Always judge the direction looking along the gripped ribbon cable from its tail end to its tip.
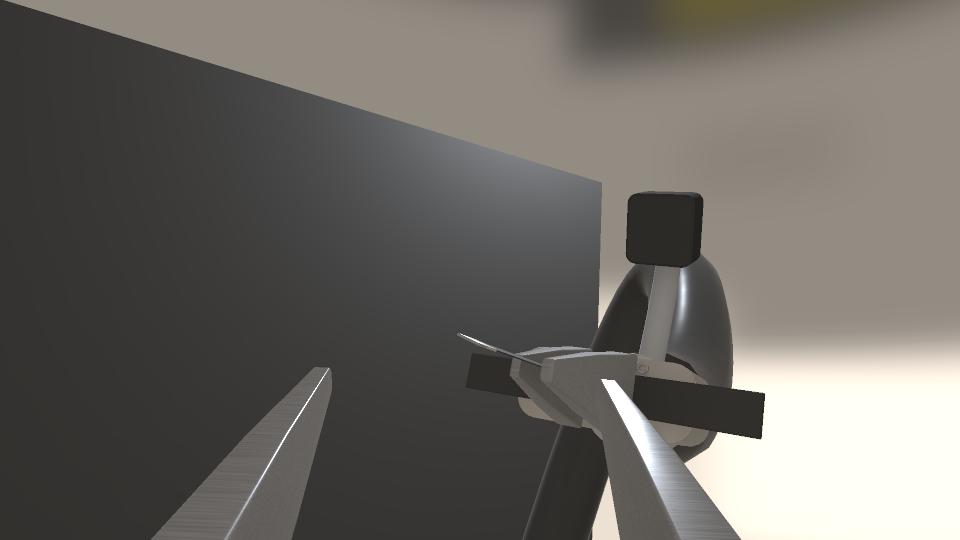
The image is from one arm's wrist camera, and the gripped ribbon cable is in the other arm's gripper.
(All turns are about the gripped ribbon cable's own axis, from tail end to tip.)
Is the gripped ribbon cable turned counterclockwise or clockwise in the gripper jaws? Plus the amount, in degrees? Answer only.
15.5 deg counterclockwise
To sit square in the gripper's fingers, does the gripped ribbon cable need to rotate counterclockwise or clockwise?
Clockwise
